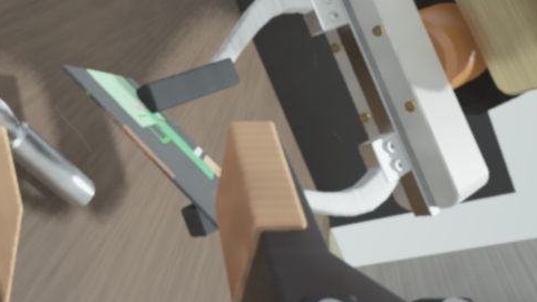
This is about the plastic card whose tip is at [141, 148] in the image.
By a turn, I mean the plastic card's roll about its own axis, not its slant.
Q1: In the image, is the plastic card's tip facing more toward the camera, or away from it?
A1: Toward
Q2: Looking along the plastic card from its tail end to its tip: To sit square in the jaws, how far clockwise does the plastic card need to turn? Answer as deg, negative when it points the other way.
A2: -24
